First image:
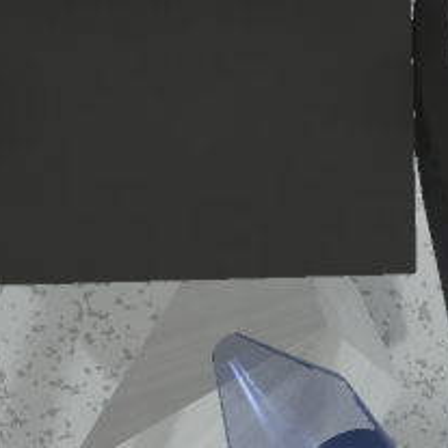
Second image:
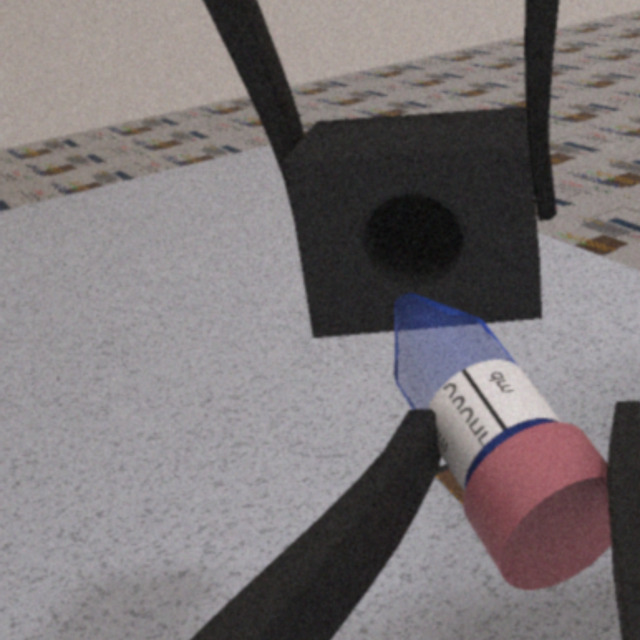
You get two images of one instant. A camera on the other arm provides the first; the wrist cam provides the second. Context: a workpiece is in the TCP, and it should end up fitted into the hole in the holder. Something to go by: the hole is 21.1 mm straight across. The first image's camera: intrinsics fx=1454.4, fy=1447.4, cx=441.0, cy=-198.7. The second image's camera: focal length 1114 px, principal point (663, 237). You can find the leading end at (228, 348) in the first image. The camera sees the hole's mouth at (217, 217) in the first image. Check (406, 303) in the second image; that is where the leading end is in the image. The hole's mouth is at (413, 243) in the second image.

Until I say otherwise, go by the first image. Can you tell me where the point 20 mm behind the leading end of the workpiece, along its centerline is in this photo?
(298, 438)
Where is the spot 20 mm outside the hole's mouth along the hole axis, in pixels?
(222, 362)
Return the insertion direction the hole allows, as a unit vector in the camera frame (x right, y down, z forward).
[-0.02, -1.00, -0.10]
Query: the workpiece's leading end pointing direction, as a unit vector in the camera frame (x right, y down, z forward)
[-0.45, -0.80, -0.41]
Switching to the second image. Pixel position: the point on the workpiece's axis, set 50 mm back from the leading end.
(522, 470)
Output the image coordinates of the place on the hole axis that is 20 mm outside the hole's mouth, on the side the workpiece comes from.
(403, 275)
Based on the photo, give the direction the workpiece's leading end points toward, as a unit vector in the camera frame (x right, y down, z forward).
[-0.55, -0.53, 0.65]
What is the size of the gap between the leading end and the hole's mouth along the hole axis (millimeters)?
21 mm
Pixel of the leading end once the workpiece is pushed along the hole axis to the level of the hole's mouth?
(416, 267)
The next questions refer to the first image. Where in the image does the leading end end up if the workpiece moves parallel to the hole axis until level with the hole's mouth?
(223, 201)
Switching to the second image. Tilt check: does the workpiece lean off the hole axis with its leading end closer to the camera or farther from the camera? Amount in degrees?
Closer, 9 deg
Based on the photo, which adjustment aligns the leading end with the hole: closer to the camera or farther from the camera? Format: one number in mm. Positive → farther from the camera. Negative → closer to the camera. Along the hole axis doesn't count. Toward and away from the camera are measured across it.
-5
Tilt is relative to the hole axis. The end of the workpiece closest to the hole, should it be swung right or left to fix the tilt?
It should be swung right.
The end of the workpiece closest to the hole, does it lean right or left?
It leans left.
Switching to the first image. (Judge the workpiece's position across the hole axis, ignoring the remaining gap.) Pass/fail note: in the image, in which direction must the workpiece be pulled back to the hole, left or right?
Left
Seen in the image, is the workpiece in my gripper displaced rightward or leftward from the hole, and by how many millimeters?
Rightward, 1 mm
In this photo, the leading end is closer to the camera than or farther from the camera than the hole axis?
Farther
